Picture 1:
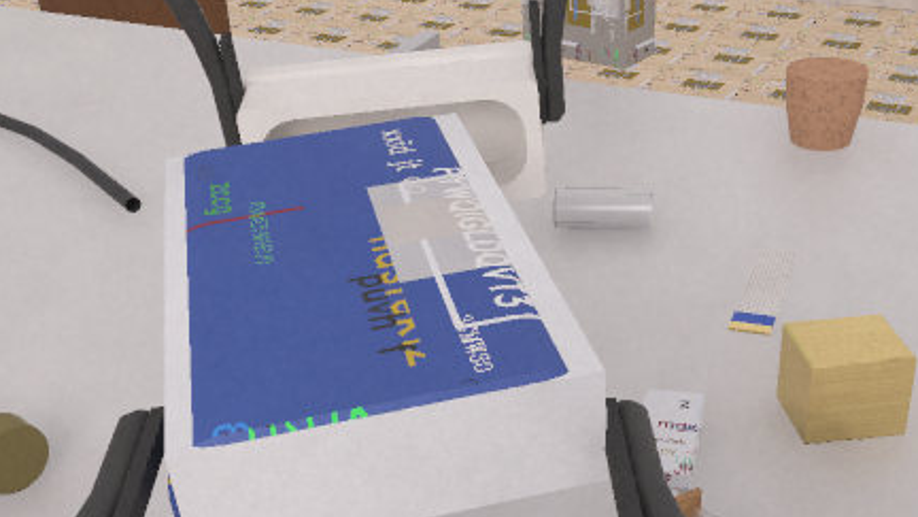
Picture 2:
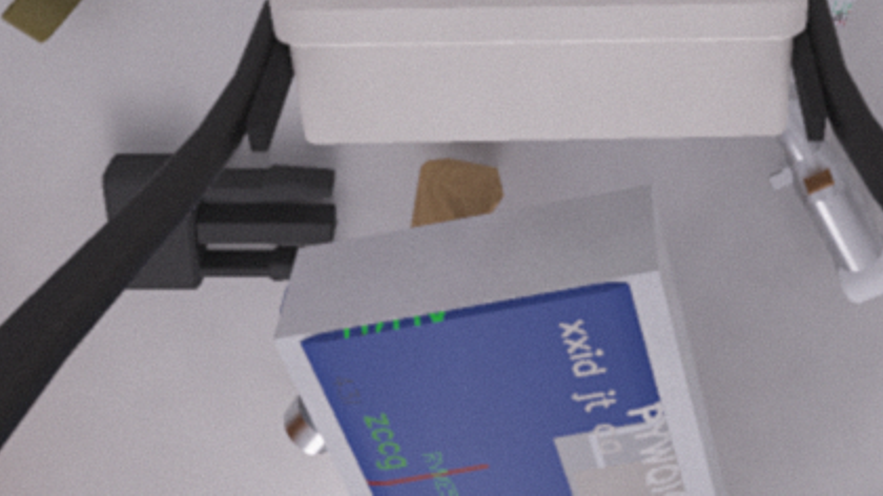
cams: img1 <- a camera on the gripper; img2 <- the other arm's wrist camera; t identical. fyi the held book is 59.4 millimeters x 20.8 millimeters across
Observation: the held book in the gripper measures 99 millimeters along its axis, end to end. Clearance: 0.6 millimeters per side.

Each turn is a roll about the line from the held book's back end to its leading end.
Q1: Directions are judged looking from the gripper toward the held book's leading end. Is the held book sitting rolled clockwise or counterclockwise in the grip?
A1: counterclockwise
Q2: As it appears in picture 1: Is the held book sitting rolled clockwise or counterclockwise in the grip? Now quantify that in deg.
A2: 5 degrees counterclockwise
